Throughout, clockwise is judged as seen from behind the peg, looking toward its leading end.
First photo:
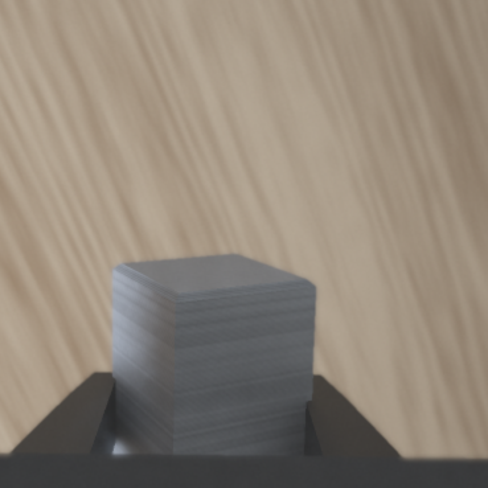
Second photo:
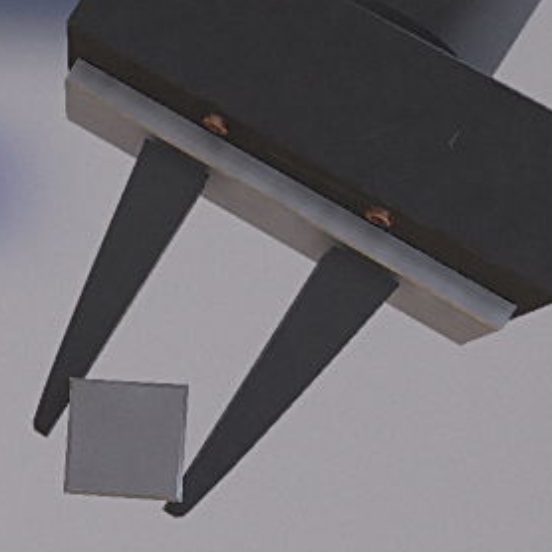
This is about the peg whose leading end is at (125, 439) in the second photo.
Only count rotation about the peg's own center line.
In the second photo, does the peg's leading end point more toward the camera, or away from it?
toward

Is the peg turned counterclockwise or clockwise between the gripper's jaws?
clockwise

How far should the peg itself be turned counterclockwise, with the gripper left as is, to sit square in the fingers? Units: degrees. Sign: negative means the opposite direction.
+28
